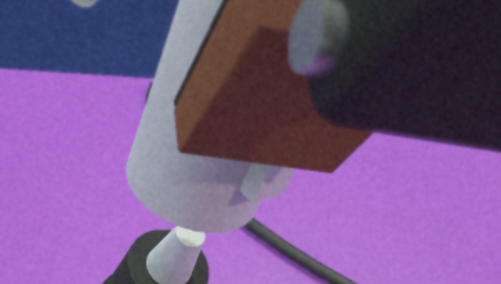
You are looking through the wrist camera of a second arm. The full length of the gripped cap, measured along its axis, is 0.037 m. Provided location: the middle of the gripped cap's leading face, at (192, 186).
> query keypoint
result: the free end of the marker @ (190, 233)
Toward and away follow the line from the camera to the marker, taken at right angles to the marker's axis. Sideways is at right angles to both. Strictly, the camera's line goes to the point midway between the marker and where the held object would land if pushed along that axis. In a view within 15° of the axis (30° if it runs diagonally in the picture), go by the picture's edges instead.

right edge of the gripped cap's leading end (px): (253, 216)
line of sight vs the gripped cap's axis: 53 degrees
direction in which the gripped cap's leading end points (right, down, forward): [-0.31, 0.69, 0.66]
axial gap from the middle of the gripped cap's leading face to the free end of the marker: 13 mm
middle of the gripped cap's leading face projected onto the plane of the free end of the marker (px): (163, 234)

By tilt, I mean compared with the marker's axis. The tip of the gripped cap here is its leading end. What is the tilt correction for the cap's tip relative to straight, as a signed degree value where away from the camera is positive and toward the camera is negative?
+13°

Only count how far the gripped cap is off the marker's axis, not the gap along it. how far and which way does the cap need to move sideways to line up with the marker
3 mm right

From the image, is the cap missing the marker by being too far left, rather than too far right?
Yes

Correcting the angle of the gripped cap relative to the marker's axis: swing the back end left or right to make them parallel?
right

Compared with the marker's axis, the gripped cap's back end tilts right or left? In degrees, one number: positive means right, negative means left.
-7

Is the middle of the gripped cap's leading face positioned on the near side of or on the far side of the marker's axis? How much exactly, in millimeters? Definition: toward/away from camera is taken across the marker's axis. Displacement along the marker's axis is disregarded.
near side, 3 mm

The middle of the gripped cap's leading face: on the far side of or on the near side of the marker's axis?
near side
